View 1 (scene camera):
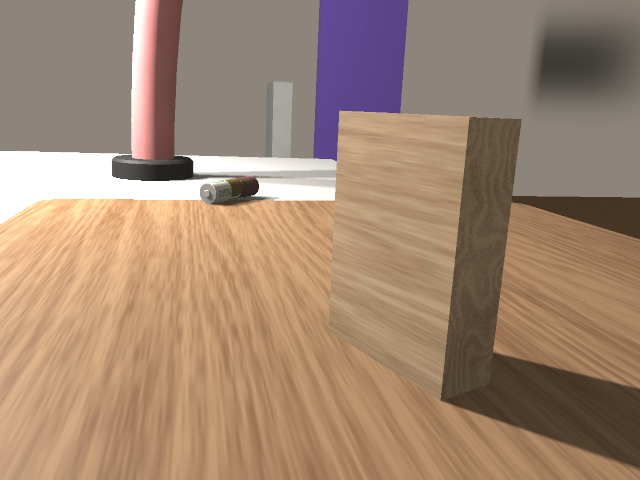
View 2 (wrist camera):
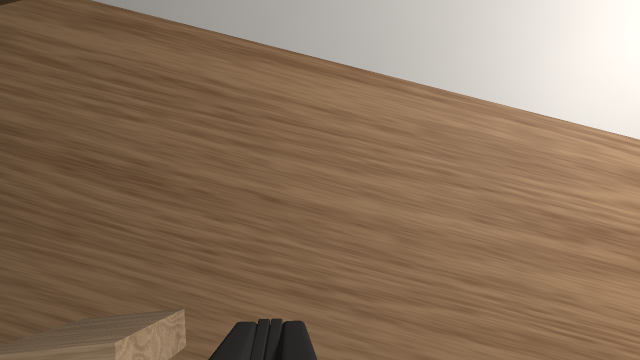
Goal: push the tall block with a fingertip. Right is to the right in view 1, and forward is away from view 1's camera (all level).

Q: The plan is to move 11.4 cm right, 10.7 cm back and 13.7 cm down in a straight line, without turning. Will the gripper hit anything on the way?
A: Yes.
